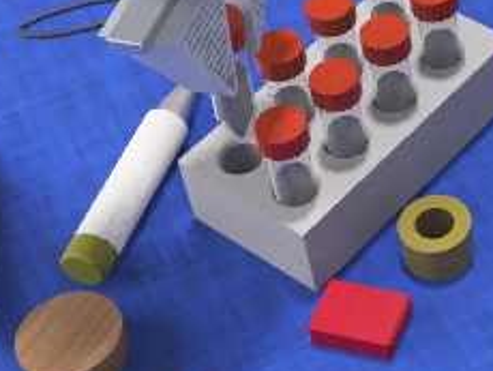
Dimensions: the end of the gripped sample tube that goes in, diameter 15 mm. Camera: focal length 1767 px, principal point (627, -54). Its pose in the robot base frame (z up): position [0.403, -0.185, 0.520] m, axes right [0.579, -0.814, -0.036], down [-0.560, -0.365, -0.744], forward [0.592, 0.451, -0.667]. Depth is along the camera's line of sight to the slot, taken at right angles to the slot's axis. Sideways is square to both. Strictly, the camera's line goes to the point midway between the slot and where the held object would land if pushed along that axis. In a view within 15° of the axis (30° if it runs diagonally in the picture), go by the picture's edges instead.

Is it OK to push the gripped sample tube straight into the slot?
Not yet. Swing the gripped sample tube's top 4 degrees away from the viewer, pivoting on its tip. Shift the gripped sample tube 2.0 mm to the left and 2.6 mm toward the viewer. Then push it straight in.
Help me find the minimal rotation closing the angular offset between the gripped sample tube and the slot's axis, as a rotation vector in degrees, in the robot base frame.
[-4, 1, 0]
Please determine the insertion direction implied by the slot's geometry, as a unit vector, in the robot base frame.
[0.00, 0.00, -1.00]
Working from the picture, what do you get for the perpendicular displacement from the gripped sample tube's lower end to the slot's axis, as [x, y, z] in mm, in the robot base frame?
[-3.1, -1.0, 0.0]
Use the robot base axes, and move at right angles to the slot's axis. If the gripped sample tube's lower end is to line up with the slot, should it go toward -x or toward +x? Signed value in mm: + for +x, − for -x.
-3.1
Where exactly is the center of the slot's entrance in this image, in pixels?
(241, 156)
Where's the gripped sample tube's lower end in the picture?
(241, 134)
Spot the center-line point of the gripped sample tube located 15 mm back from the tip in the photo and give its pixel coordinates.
(235, 108)
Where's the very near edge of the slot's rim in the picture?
(245, 170)
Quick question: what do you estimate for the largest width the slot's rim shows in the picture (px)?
43
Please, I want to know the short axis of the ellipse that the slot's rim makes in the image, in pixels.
30
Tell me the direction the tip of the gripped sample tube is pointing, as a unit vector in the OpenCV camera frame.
[-0.01, 0.71, 0.71]
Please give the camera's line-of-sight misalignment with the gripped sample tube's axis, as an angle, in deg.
40
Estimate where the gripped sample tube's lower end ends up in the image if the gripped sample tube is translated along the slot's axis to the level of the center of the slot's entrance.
(245, 149)
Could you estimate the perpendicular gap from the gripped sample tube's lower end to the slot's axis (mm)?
3.3
